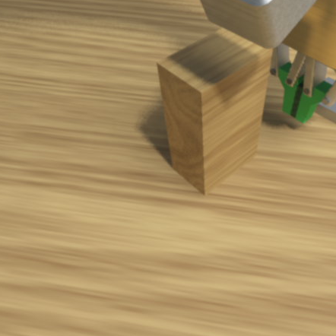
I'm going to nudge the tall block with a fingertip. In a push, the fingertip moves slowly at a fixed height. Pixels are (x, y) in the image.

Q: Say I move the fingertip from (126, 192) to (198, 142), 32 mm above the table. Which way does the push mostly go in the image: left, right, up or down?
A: right

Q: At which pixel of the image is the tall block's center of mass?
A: (215, 117)

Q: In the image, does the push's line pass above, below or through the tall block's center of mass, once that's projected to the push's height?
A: Through it

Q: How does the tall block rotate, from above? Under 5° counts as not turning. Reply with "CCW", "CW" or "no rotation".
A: no rotation
